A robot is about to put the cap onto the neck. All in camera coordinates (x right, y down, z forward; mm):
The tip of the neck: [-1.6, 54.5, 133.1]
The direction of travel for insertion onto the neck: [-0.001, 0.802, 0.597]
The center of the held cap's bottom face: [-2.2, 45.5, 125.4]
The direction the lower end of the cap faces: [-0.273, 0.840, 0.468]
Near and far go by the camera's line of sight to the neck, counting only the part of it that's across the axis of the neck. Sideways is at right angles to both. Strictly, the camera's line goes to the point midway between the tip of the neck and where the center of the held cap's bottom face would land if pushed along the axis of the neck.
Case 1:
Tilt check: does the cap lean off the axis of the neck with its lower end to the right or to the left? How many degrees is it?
left, 16 degrees

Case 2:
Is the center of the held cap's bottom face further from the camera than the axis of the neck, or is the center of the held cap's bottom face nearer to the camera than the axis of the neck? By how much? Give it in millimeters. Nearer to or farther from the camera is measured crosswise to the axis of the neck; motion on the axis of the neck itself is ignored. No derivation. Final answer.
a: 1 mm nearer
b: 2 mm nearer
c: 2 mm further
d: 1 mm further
a

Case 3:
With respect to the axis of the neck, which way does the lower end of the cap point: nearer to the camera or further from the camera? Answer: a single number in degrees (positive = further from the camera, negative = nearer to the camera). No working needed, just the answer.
-7
